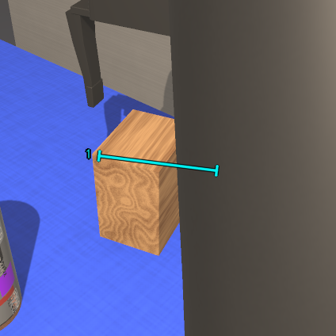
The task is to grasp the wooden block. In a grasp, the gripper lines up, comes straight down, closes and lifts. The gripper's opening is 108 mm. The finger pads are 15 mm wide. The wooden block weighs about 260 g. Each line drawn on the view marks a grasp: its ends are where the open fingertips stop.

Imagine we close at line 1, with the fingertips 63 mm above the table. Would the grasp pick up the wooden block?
Yes
